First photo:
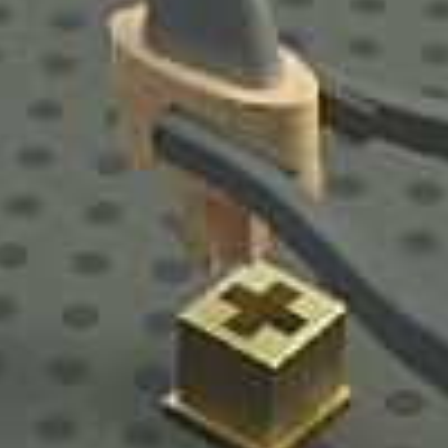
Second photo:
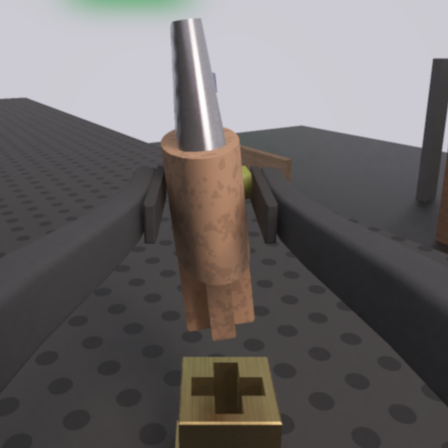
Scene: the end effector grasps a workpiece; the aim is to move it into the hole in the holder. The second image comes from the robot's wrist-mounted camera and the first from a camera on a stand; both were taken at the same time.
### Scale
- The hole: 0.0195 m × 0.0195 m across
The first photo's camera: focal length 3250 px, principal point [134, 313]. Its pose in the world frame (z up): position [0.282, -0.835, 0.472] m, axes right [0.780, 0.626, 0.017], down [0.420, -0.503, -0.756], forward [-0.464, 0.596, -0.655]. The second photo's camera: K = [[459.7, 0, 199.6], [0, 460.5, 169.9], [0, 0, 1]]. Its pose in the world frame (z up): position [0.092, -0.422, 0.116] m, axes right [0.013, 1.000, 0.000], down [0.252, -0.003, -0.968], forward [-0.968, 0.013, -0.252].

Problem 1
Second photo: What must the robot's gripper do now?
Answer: Tilt the workpiece's rear end 6.6° to the right, pivoting on its leading end. Twist it 5.3° clockwise, as seen from its rear end. Move the workpiece 2.3 mm to the right and 9.9 mm toward the viewer. Then slide it straight in.
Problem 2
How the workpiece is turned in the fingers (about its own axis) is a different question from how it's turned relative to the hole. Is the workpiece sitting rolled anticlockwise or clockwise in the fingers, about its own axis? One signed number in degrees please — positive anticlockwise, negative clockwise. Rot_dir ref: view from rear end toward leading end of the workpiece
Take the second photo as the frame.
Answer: 5.3
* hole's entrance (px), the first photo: [263, 309]
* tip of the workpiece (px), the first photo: [222, 244]
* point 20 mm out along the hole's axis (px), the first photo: [267, 235]
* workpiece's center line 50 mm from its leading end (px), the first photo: [213, 63]
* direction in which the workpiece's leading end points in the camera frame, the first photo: [0.06, 0.69, 0.72]
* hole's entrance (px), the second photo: [227, 386]
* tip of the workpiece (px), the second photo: [219, 320]
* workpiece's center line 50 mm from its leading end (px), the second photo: [199, 146]
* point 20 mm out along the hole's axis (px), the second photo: [228, 319]
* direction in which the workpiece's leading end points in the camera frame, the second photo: [0.11, 0.96, 0.25]
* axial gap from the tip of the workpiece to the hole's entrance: 13.3 mm
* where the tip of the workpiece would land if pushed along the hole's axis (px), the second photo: [219, 361]
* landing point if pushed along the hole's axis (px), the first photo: [220, 293]
